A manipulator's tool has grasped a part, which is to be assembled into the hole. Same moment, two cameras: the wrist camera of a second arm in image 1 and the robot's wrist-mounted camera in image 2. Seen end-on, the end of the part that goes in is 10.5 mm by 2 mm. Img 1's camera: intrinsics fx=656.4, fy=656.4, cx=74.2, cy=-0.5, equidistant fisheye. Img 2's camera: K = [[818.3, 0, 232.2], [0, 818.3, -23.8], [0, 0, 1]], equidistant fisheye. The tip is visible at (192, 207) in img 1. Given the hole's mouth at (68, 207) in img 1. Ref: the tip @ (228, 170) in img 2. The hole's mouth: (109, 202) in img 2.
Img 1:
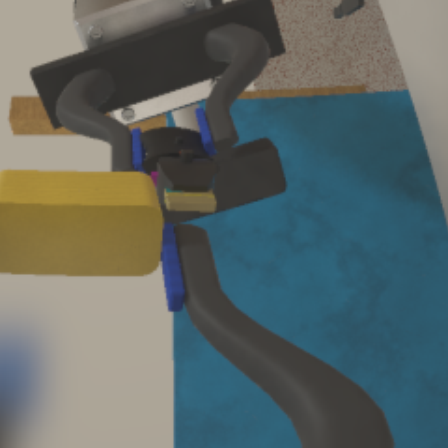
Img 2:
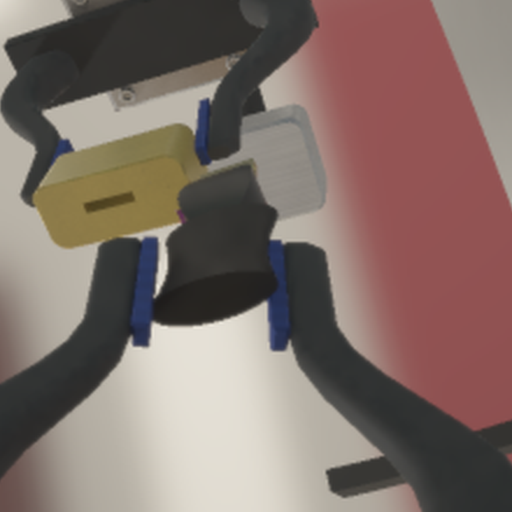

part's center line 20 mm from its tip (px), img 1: (182, 171)
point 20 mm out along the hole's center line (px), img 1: (70, 170)
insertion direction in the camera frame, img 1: [-0.01, 0.14, -0.99]
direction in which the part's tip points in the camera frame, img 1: [-0.05, 0.14, -0.99]
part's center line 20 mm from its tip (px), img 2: (222, 222)
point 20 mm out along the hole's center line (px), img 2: (83, 254)
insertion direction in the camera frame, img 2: [0.09, -0.22, 0.97]
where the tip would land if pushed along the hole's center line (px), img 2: (230, 161)
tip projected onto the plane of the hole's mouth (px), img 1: (195, 214)

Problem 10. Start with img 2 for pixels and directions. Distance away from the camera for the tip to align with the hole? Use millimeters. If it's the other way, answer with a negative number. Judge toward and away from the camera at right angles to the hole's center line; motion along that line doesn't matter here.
17.7

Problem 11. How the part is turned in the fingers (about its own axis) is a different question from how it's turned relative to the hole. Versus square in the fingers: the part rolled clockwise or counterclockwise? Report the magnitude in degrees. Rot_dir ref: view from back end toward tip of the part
counterclockwise, 24°

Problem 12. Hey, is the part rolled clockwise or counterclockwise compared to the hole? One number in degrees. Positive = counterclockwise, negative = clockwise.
2

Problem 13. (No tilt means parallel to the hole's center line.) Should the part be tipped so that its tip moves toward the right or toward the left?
Its tip should move toward the right.

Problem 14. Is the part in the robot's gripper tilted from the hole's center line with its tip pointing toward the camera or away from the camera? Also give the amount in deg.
away, 2°

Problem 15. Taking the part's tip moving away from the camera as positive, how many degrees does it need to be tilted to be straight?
-2°
